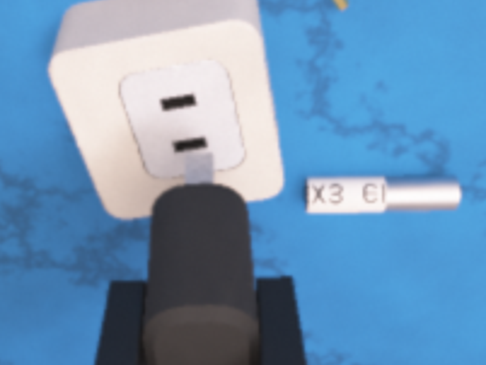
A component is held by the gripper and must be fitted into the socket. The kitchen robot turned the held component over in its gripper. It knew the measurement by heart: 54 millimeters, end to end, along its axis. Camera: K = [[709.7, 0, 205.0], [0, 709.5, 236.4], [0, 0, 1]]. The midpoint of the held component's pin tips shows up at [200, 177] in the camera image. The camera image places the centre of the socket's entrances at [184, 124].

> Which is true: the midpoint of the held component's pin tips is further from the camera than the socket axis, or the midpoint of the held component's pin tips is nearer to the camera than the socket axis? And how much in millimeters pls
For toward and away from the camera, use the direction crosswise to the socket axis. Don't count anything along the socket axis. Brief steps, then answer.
Tip at [200, 177], socket at [184, 124]
Gap along the axis ≈ 14.9 mm
Pushed straight in, it lands at [201, 137]
Its miss has a component of 13.0 px further from the camera
Scale that way ≈ 3.34 px/mm
Offset = 13.0 / 3.34 = 3.9 mm
So: 3.9 mm further
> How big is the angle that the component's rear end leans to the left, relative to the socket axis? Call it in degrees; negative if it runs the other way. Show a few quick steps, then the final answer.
Tip at [200, 177]
50 mm back along its center line: [203, 350]
If it were straight, that would be at [198, 357]
The difference has a component of 4.1 px to the right
At about 5.57 px/mm, that's 4.1 / 5.57 = 0.7 mm
Its rear end leans asin(0.7 / 50) = 1° that way, so its tip points to the left
So: -1
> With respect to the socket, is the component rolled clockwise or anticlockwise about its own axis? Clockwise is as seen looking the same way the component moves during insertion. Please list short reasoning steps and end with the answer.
Across its tip, its midline runs from [187, 177] to [214, 176]
Matched to the socket, that would run from [187, 179] to [214, 175]
So it's rolled about 9° clockwise
So: Clockwise
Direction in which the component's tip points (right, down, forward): [-0.01, -0.68, 0.73]
